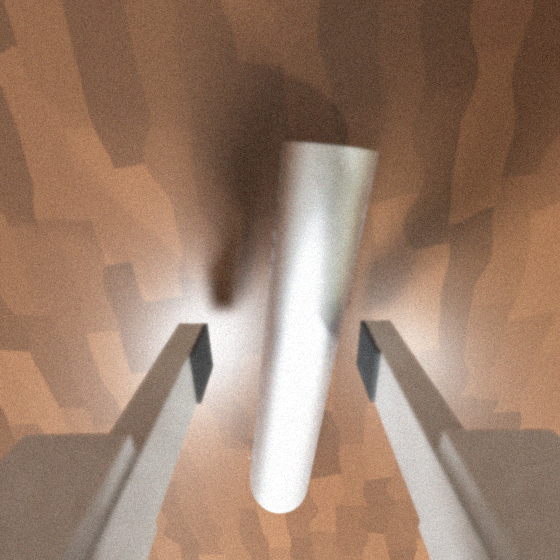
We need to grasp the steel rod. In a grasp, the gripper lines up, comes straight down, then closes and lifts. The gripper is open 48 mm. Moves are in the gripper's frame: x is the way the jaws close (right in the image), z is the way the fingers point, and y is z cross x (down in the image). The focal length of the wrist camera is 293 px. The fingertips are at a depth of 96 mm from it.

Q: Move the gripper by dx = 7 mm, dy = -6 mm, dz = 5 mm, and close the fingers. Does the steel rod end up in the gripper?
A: Yes

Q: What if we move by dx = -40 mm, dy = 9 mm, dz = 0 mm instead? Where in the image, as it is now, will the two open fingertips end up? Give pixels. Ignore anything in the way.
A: (97, 369) and (237, 367)

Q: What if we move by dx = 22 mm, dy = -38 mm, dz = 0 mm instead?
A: (274, 230) and (448, 226)
